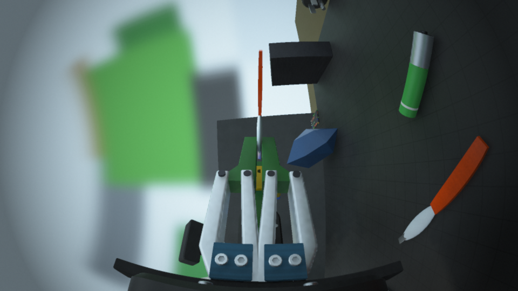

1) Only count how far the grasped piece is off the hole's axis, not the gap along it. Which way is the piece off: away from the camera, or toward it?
away

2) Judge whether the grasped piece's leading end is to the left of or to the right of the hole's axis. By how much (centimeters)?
0.0 cm

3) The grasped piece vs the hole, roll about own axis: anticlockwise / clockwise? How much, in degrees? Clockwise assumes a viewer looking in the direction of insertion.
Hard to tell from this view: probably between 49° clockwise and 19° anticlockwise. A closer look or another angle would help.
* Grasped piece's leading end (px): (259, 157)
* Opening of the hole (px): (259, 171)
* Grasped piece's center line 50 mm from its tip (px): (260, 98)
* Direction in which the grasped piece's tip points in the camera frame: [-0.01, 0.80, 0.60]
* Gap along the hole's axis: 1.2 cm
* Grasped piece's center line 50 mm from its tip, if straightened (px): (259, 98)
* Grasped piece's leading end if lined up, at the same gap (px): (259, 159)
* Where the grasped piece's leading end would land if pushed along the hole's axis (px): (259, 168)
